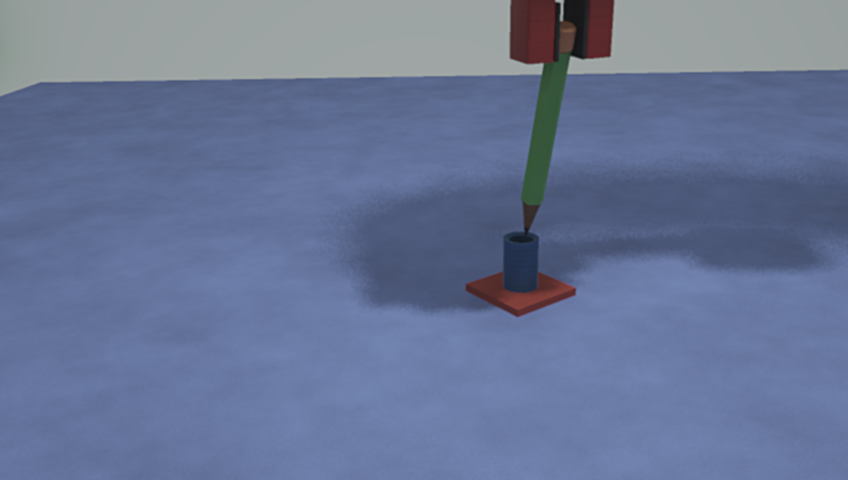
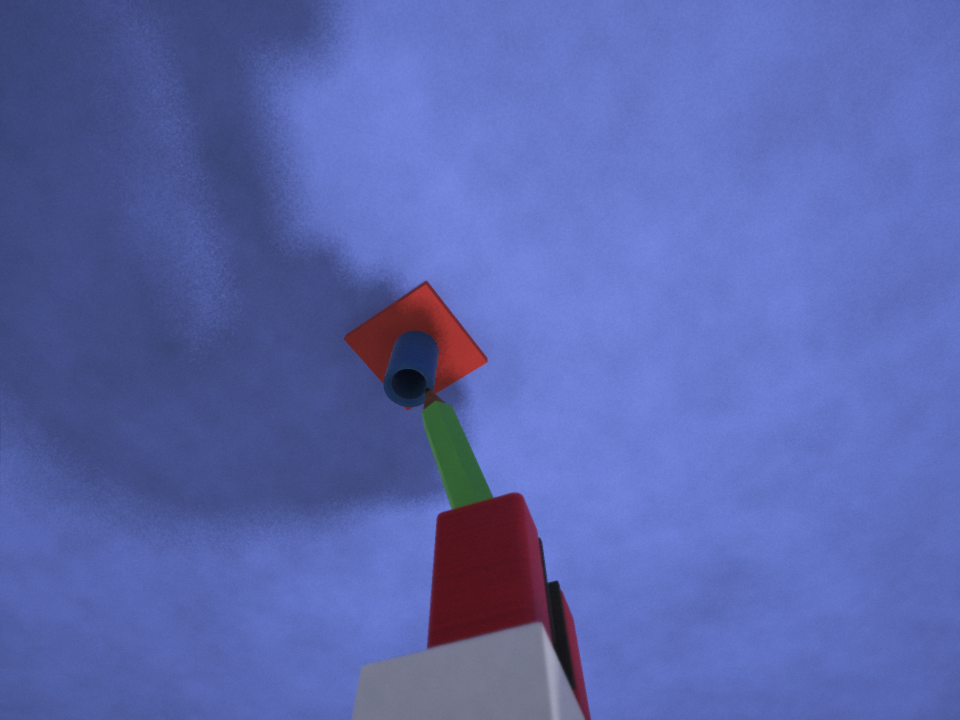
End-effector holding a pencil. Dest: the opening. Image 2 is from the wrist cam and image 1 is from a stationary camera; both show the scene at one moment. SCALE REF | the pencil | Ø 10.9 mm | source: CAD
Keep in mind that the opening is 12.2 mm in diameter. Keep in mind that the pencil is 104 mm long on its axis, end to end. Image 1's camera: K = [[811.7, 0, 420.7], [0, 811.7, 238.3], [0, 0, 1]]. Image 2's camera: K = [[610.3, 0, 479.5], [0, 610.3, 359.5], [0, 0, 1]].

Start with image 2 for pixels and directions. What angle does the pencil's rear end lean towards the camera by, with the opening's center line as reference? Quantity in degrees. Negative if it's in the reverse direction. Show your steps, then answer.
Leading end at (427, 388)
50 mm back along its center line: (458, 468)
If it were straight, that would be at (411, 486)
The difference has a component of 21.5 px towards the camera
At about 2.99 px/mm, that's 21.5 / 2.99 = 7.2 mm
Its rear end leans asin(7.2 / 50) = 8° that way, so its leading end points away from the camera
Answer: 8

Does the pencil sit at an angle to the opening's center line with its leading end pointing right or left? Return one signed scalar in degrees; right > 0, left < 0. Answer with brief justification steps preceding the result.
Leading end at (427, 388)
50 mm back along its center line: (458, 468)
If it were straight, that would be at (411, 486)
The difference has a component of 42.6 px right
At about 3.79 px/mm, that's 42.6 / 3.79 = 11.2 mm
Its rear end leans asin(11.2 / 50) = 13° that way, so its leading end points left
Answer: -13

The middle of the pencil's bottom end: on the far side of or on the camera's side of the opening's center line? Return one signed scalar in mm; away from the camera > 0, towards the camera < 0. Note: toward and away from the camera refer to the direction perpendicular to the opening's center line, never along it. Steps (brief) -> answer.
Image 2: leading end at (427, 388), opening at (408, 385)
Image 1: leading end at (525, 234), opening at (521, 237)
Let g be the gap along the axis, d the offset away from image 2's camera, and s the offset to the right in image 2
s ≈ 6.4 mm
In image 2 it looks -0.3 mm out along the axis: 0.52 g + 0.85 d - 0.02 s = -0.3
In image 1 it looks 1.4 mm out along the axis: 0.93 g + 0.02 d - 0.36 s = 1.4
Solving: g = 4.0 mm, d = -2.7 mm
Answer: -2.7
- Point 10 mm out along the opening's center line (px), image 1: (521, 218)
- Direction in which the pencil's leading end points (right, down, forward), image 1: [-0.07, 0.81, 0.58]
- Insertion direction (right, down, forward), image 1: [0.03, 0.93, 0.36]
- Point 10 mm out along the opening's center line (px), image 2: (405, 401)
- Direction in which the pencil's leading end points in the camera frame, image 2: [-0.24, -0.38, 0.89]
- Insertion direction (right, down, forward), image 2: [0.01, -0.48, 0.88]
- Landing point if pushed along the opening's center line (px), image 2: (428, 382)
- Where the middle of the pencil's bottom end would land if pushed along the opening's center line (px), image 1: (525, 242)

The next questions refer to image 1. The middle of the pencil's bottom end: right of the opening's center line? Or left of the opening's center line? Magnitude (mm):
Right, 2.2 mm

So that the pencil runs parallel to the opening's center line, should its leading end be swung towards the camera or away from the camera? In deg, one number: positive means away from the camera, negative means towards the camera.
-14
